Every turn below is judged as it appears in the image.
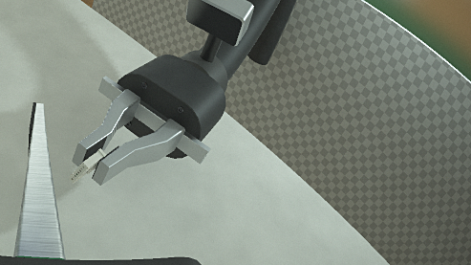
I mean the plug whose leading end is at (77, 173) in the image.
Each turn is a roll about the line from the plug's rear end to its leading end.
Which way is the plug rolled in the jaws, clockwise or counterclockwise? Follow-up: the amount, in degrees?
15° clockwise
